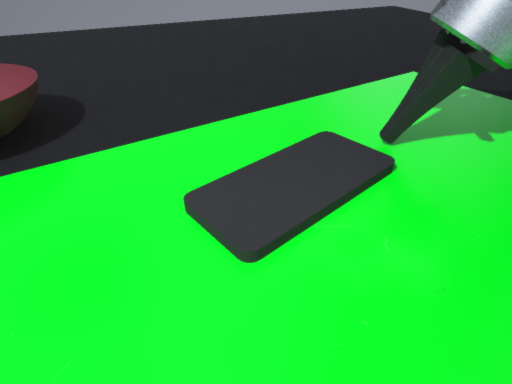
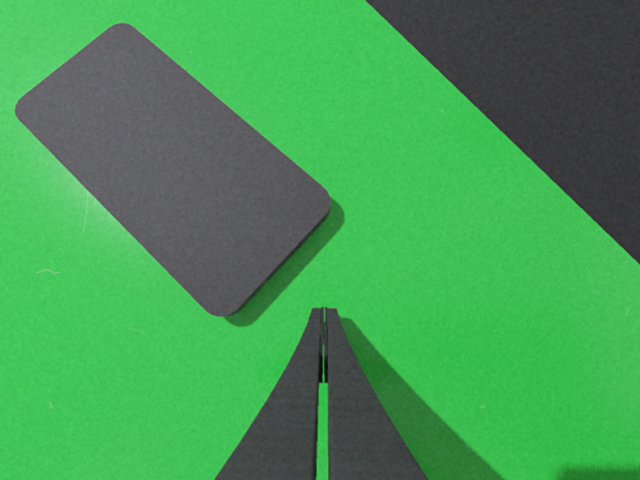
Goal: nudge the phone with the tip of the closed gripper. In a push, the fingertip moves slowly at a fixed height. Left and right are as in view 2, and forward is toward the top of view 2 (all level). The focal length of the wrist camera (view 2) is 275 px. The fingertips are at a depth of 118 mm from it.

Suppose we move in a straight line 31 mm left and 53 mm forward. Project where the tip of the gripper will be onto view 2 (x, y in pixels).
[256, 200]

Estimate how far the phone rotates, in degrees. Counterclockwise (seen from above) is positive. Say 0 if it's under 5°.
8

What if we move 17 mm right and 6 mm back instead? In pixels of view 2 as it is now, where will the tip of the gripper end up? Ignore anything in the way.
[365, 333]

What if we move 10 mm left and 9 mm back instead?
[299, 340]

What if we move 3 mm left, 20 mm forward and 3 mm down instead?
[317, 272]
